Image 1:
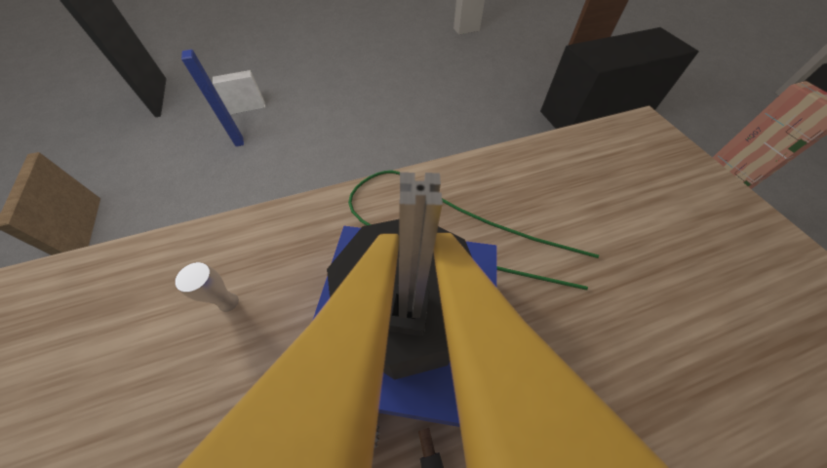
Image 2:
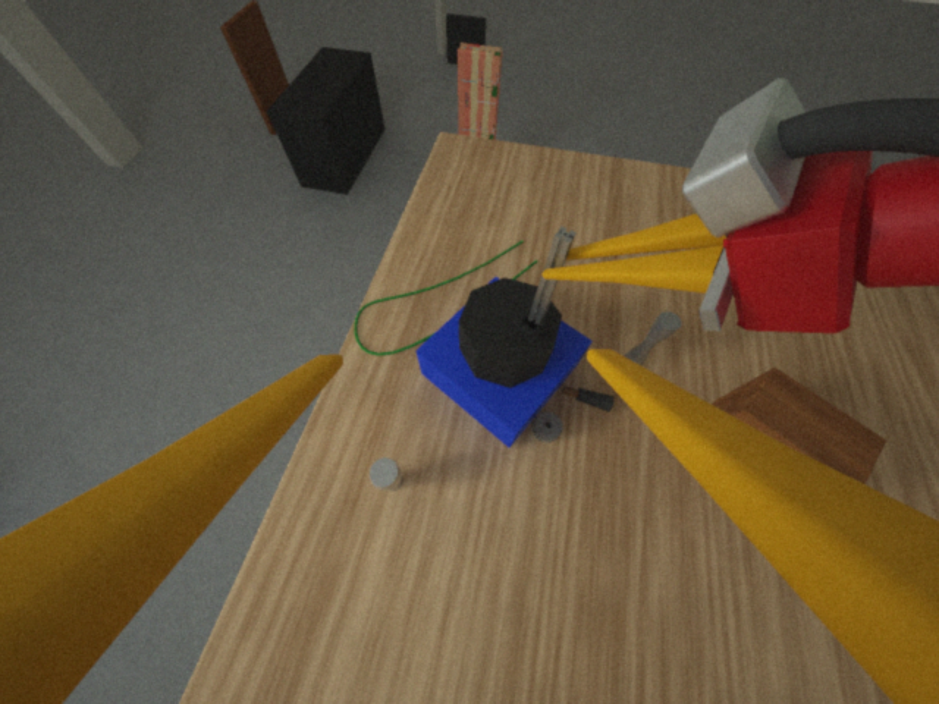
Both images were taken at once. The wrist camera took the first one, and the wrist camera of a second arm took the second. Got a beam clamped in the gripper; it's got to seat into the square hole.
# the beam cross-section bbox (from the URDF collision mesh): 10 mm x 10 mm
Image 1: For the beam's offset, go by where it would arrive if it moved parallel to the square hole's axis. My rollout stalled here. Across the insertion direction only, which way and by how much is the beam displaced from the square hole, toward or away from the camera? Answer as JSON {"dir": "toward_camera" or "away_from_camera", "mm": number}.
{"dir": "toward_camera", "mm": 2}

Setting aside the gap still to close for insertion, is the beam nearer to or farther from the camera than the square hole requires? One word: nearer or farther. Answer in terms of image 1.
nearer

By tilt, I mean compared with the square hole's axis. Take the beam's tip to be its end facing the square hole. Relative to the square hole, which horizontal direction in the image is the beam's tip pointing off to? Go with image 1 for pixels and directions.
Left

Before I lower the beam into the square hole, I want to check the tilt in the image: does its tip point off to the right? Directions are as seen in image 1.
No

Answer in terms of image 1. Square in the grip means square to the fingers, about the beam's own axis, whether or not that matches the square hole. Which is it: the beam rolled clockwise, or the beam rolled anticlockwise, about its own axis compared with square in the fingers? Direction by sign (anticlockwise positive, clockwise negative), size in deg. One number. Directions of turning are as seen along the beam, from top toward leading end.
0

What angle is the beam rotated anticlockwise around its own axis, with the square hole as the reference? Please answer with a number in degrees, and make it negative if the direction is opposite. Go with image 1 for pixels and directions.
9

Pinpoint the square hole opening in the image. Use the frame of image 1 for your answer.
x=405, y=306

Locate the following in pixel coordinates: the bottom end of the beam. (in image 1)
x=409, y=307

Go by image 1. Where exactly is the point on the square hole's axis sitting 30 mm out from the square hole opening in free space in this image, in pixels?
x=403, y=280

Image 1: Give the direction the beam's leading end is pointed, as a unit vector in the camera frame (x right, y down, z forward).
[-0.04, 0.54, 0.84]

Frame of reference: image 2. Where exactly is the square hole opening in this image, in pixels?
x=532, y=321

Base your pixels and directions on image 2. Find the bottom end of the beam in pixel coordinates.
x=536, y=317

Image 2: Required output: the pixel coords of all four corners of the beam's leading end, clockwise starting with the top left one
x=533, y=310, x=544, y=316, x=539, y=325, x=527, y=319

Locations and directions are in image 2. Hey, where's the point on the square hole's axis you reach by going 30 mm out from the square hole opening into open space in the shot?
x=539, y=299

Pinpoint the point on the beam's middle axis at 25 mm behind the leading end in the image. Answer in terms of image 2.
x=543, y=298

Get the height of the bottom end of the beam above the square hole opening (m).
0.004 m

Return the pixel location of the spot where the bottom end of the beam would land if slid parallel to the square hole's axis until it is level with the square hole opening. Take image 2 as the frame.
x=535, y=320

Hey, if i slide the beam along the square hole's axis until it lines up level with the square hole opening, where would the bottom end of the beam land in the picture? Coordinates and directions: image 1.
x=409, y=309

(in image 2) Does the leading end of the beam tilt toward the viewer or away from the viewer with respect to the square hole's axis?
Toward

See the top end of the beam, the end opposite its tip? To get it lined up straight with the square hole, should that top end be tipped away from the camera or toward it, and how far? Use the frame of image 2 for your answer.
Toward the camera, 2 degrees.
